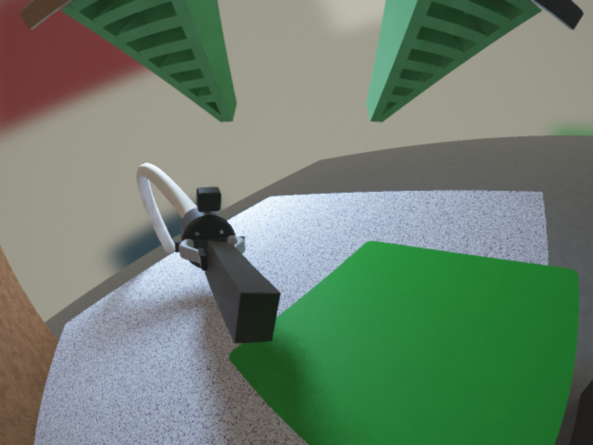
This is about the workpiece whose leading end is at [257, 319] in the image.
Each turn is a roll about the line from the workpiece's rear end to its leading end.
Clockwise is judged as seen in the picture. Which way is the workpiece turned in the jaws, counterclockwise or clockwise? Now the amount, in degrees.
11° clockwise

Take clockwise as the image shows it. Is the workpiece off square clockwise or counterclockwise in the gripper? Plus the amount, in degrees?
11° clockwise

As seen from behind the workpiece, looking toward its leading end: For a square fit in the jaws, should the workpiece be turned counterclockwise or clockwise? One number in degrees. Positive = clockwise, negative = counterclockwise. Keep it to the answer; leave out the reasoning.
11
